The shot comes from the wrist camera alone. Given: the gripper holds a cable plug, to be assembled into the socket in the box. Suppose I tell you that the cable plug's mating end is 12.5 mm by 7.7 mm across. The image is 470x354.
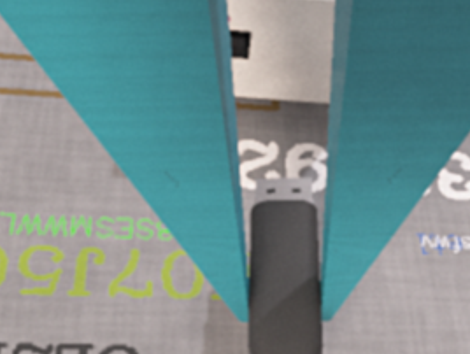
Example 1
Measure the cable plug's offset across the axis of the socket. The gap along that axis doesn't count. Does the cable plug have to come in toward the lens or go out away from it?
in

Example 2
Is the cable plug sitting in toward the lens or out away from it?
out

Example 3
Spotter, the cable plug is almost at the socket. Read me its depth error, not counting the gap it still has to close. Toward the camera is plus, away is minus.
-5.3 mm

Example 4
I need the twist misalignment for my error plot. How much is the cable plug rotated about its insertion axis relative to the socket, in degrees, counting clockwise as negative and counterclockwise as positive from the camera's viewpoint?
8°

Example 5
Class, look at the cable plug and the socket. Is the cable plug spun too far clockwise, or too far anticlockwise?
anticlockwise

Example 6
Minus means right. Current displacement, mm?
-13.0 mm

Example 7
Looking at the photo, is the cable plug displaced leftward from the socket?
No

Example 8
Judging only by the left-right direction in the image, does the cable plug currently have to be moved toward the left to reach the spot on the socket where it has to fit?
Yes

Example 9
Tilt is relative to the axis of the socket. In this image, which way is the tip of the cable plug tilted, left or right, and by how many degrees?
Right, 2 degrees
